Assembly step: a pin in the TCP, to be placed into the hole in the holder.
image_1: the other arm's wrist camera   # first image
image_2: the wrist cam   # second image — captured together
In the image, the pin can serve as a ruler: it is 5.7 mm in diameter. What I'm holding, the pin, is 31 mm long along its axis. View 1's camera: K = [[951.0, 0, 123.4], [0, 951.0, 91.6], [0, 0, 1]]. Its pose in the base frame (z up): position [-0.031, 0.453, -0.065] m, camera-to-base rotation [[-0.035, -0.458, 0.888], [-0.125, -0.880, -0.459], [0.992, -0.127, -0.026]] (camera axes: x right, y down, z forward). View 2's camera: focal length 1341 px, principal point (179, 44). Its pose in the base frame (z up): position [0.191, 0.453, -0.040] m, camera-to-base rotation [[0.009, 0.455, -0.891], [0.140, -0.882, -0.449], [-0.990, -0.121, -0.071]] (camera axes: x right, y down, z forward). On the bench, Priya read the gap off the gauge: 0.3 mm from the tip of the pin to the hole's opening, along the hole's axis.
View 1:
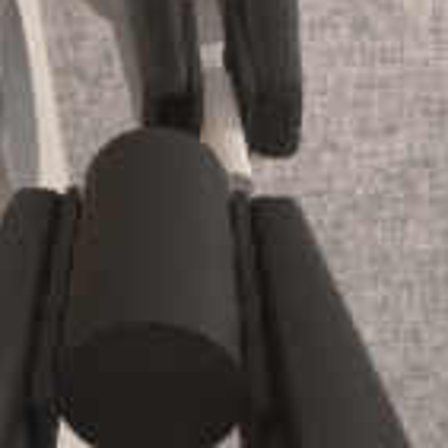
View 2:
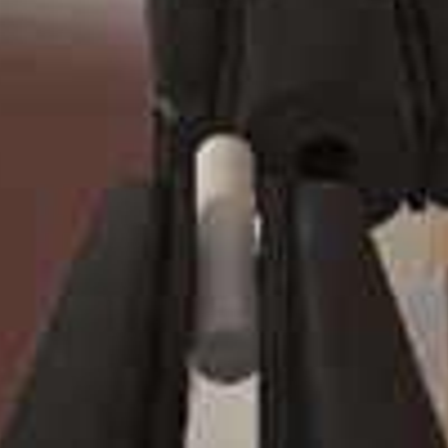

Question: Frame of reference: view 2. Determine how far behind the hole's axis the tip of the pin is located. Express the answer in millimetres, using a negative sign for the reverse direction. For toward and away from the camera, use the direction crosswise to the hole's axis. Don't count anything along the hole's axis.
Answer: -0.3

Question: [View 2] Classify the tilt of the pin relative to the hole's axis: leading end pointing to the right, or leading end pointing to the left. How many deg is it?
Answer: left, 3°

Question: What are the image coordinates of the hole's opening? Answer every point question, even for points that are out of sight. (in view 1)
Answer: (155, 189)

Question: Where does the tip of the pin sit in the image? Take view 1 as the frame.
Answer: (233, 190)

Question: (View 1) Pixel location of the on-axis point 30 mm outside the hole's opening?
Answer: (158, 84)

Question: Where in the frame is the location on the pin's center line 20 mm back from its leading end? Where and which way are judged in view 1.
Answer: (219, 115)

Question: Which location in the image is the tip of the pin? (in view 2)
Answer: (224, 159)

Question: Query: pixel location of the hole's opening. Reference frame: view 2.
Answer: (325, 163)

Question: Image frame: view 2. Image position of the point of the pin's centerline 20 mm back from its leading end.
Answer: (226, 277)

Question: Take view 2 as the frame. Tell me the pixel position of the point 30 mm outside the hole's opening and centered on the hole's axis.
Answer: (334, 355)

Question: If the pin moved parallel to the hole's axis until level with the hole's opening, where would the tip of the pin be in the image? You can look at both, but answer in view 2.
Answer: (225, 158)

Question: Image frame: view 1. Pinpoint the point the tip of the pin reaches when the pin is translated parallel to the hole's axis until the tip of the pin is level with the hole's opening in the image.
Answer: (233, 191)
